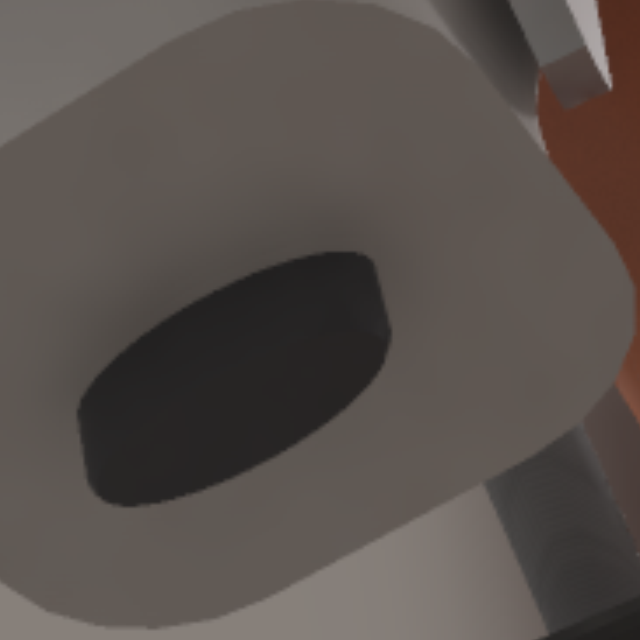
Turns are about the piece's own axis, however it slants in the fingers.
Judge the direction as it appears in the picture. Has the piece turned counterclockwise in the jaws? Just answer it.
Yes

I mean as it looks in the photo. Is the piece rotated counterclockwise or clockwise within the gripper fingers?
Counterclockwise

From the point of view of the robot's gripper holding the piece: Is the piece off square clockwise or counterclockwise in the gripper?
Clockwise
